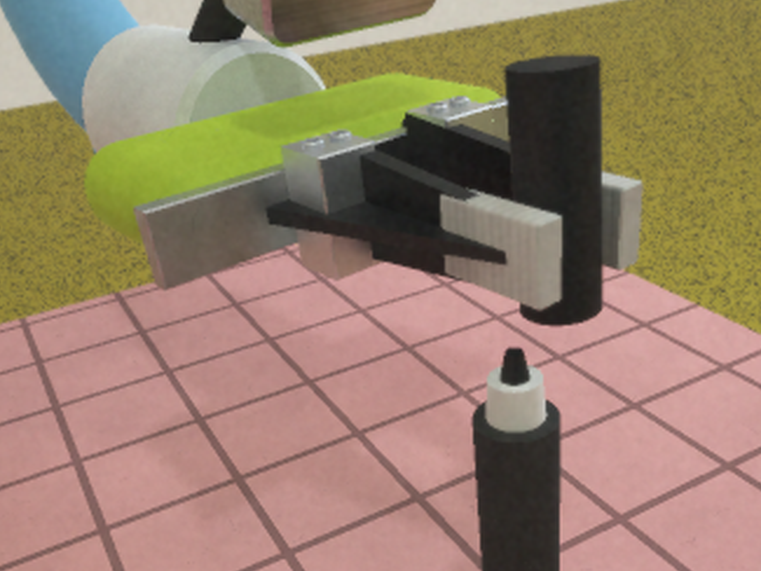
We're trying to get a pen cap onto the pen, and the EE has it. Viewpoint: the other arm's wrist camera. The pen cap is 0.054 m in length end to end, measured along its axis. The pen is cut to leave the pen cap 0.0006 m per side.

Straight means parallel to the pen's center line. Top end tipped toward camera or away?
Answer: away

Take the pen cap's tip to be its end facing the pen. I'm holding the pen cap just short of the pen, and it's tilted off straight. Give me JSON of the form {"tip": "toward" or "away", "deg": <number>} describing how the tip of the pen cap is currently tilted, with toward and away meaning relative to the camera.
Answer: {"tip": "toward", "deg": 2.5}

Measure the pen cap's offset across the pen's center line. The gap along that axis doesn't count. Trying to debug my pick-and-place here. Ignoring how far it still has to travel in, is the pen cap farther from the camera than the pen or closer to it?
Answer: Farther

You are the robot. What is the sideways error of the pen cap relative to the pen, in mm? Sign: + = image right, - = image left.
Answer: +10.8 mm

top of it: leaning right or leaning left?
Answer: left
